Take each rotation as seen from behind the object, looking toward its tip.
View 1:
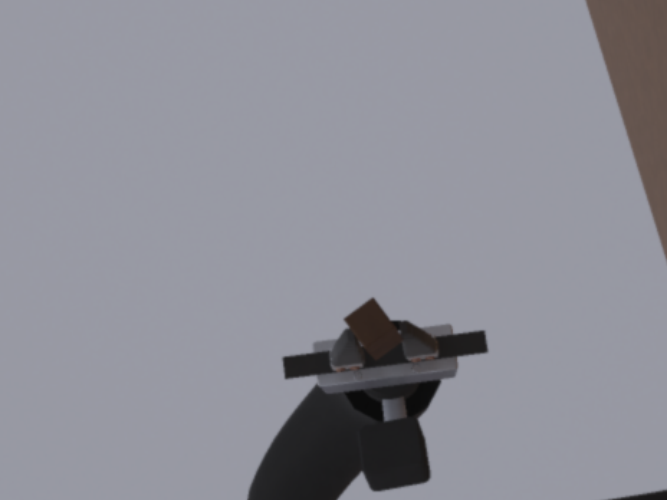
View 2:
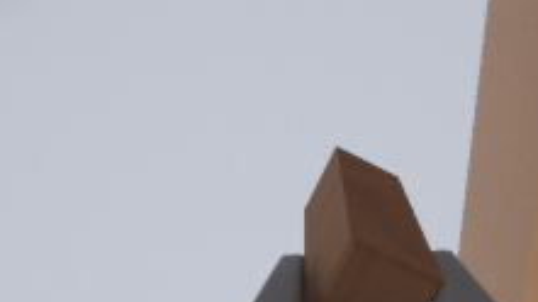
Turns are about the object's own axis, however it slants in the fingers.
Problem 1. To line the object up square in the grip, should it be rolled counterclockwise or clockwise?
counterclockwise
